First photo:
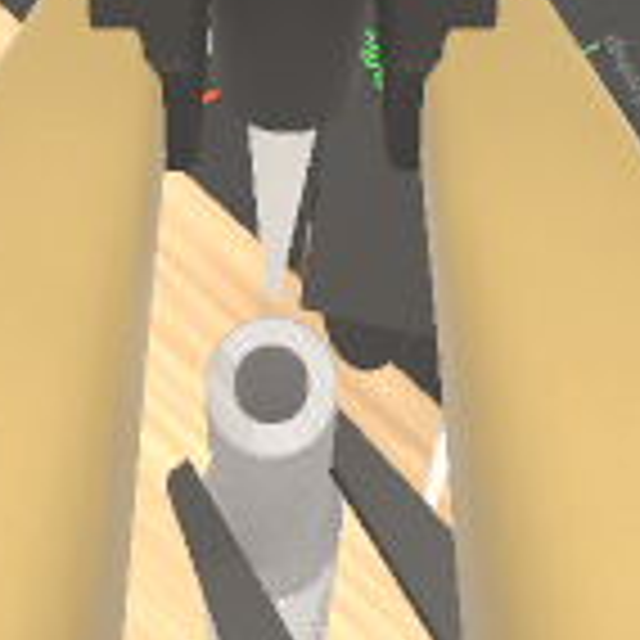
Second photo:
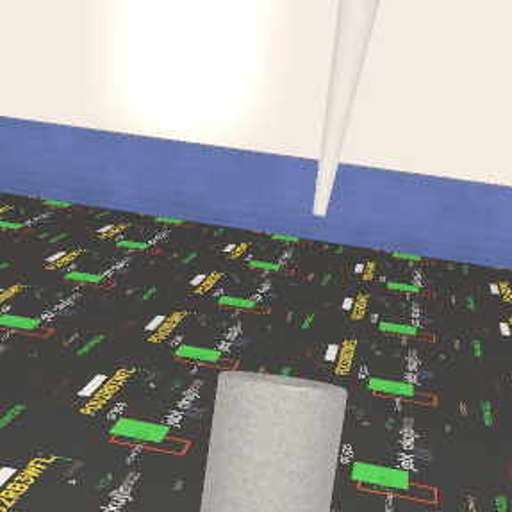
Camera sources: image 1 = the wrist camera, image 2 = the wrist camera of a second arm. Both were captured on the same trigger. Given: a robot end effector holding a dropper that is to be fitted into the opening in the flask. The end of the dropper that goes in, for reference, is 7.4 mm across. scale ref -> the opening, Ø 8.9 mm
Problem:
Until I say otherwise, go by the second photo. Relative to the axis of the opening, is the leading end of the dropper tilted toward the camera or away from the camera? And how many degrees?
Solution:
toward, 1.5°
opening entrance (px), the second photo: (283, 380)
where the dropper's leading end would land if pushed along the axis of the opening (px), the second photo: (294, 380)
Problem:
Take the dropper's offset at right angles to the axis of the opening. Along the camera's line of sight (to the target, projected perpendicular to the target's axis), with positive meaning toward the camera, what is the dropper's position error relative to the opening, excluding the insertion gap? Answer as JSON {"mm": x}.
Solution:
{"mm": -2.1}
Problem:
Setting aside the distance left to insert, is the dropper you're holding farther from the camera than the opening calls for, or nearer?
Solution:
Farther
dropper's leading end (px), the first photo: (272, 293)
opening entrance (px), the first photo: (271, 383)
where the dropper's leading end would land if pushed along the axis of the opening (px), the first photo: (271, 361)
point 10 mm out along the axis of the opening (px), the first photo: (272, 352)
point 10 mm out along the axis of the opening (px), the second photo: (295, 297)
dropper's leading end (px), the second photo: (318, 215)
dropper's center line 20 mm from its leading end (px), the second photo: (350, 46)
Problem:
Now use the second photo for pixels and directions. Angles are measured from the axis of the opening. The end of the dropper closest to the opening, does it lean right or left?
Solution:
It leans left.
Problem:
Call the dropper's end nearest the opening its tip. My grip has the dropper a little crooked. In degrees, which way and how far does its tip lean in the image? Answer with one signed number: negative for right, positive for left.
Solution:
2.4°
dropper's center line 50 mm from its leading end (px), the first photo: (287, 35)
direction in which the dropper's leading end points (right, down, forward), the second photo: [-0.18, 0.98, 0.10]
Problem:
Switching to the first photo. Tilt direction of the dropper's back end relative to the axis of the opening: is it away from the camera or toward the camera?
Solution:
away
